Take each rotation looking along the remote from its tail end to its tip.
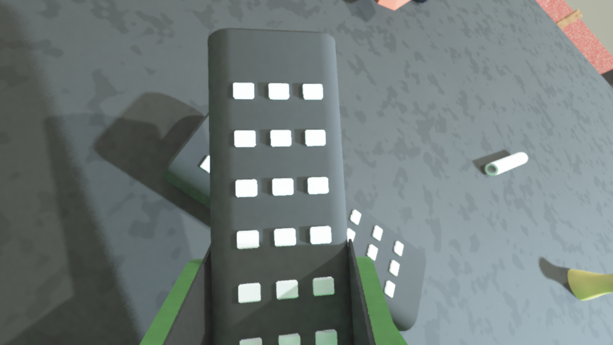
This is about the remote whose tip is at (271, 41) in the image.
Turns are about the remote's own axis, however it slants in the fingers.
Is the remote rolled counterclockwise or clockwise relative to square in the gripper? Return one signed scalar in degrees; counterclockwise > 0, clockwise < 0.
-15
